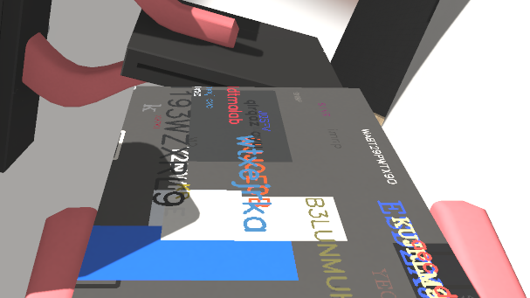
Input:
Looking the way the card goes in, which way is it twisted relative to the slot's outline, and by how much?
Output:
Counterclockwise, 16°
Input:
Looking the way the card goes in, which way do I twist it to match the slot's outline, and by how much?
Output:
Clockwise, 16°
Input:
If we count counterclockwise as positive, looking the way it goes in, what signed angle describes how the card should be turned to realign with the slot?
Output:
-16°
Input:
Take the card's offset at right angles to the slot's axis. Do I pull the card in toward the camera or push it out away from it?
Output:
Push it out away from the camera, 6.0 mm.
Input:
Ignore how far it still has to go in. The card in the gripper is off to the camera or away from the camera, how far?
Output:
To the camera, 6.0 mm.
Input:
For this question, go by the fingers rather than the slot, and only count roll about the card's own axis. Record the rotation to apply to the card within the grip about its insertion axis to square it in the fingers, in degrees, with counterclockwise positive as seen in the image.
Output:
+2°
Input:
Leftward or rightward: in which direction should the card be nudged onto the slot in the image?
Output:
Leftward
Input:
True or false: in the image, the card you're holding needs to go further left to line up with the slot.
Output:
True
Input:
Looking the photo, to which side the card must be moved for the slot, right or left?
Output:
Left
